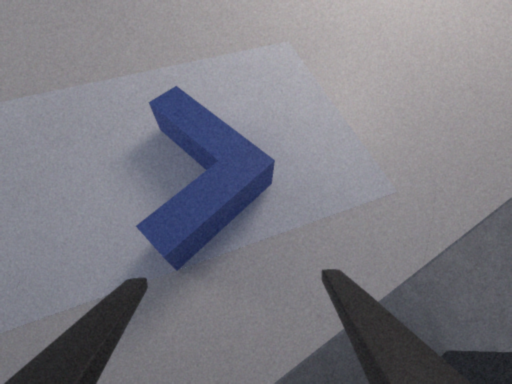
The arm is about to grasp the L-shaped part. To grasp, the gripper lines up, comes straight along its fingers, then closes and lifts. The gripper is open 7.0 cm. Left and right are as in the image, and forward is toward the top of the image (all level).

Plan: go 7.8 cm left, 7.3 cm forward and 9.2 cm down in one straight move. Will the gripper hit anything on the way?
Yes.
